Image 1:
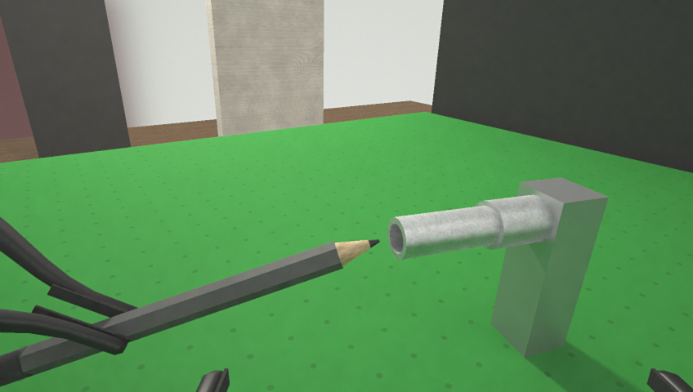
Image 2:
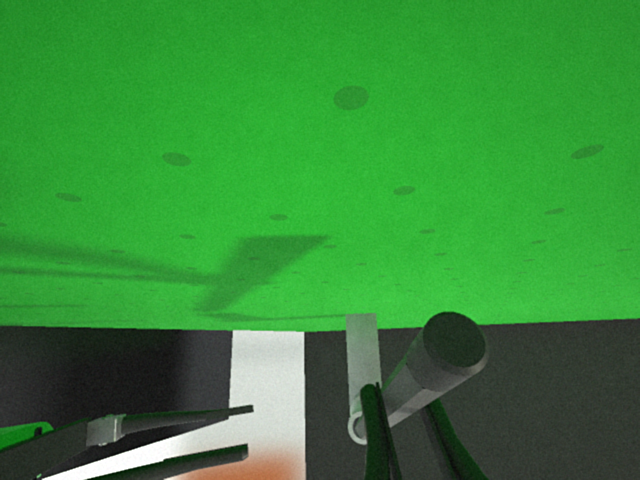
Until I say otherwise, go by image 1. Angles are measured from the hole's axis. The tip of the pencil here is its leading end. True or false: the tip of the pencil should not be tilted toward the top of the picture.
True
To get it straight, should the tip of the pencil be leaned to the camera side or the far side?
Lean it 18° to the far side.
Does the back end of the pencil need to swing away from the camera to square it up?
No
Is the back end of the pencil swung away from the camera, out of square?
Yes
